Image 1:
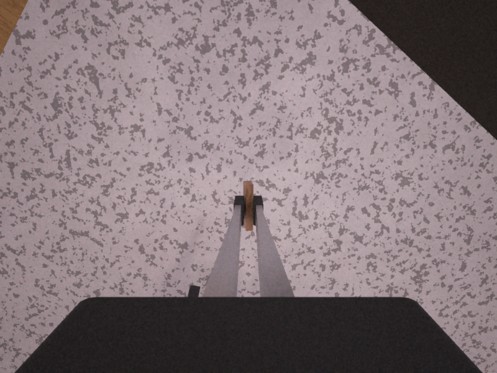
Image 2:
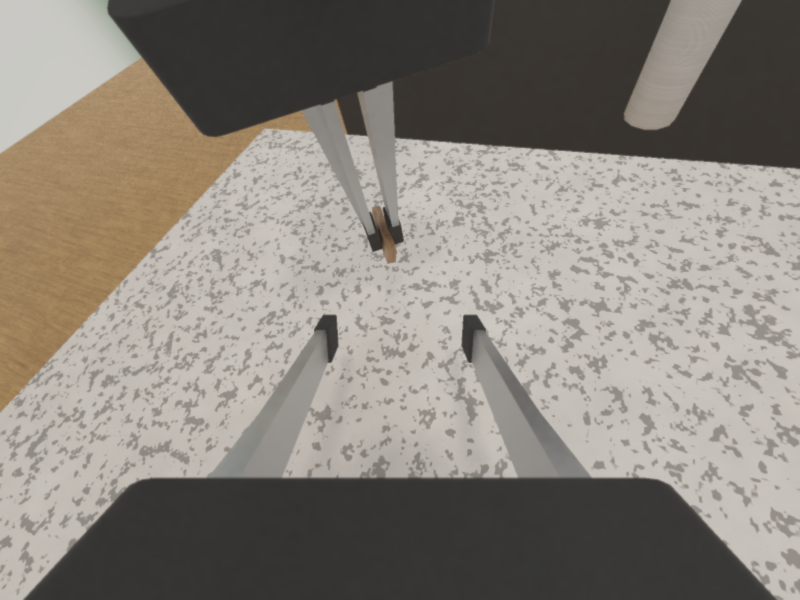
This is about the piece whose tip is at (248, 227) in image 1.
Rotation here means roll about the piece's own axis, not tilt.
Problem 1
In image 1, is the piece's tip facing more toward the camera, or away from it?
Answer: Away
